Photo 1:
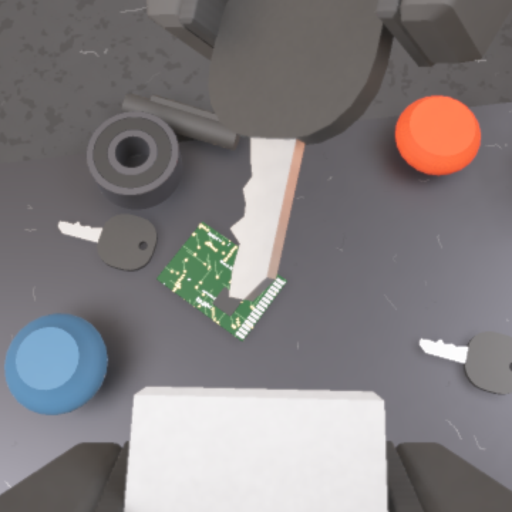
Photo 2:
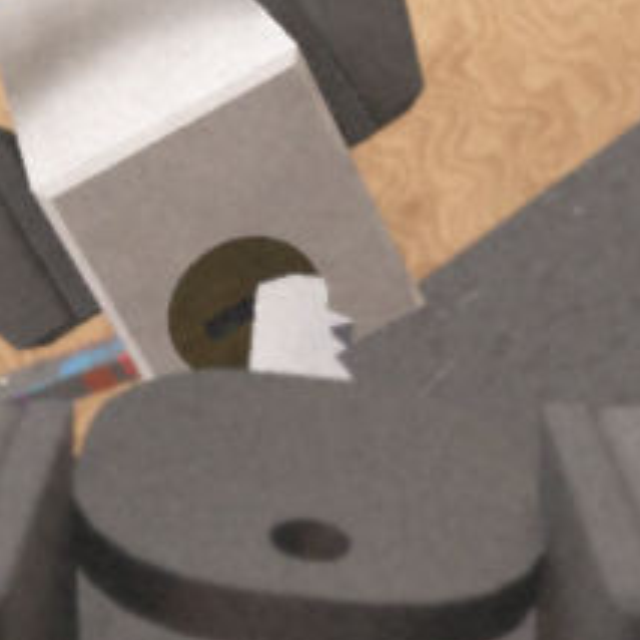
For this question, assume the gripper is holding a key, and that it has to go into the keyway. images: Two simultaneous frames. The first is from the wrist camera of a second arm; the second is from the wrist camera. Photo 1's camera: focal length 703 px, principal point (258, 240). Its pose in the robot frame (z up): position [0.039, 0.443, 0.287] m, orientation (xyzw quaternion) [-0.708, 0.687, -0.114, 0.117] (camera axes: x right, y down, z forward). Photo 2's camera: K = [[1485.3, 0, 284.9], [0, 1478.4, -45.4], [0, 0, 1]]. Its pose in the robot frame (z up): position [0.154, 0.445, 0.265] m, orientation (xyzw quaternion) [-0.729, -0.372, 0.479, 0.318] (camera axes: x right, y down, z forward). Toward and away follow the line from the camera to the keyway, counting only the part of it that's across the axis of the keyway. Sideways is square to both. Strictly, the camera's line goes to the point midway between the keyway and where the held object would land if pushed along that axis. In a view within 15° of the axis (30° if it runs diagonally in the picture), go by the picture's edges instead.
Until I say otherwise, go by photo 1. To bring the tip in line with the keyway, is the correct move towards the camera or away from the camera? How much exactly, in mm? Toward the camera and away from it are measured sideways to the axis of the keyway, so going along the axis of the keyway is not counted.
away, 5.8 mm
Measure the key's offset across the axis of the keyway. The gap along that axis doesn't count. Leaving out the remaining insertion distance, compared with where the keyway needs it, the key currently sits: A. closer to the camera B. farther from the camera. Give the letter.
A
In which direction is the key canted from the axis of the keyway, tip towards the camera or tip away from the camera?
away
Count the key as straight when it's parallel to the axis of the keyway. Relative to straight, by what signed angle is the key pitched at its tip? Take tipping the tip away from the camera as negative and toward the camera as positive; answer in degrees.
-14.4°
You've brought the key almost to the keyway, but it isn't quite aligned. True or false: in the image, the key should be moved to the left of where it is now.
False
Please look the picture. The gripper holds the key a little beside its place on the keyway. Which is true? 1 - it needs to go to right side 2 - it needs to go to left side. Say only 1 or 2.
1
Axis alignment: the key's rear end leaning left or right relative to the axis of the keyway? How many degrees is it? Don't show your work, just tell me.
right, 10.6°
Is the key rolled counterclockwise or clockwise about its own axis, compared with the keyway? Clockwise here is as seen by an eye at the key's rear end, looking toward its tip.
clockwise
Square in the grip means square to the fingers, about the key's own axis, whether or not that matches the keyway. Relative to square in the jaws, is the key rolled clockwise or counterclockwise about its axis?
clockwise
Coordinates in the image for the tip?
(241, 298)
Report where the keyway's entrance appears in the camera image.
(281, 407)
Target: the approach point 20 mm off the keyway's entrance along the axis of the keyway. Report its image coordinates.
(284, 247)
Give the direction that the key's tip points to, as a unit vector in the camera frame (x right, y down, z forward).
[-0.21, 0.97, -0.08]
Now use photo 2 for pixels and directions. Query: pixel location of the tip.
(307, 288)
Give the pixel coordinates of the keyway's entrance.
(246, 310)
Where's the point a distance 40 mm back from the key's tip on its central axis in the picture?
(306, 588)
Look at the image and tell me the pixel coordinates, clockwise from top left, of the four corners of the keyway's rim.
(200, 323), (281, 277), (292, 297), (212, 343)
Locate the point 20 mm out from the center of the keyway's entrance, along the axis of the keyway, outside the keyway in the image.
(316, 444)
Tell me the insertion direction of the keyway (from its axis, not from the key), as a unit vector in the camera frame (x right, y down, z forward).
[-0.27, -0.24, 0.93]
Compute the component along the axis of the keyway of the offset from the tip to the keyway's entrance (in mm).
11.6 mm
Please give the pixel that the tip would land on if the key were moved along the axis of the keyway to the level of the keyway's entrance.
(266, 223)
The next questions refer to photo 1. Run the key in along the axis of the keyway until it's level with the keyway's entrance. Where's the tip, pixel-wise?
(237, 401)
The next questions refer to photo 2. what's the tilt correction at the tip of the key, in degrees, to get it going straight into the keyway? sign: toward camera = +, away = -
+13.9°
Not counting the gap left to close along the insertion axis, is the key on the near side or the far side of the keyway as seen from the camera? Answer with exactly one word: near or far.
near
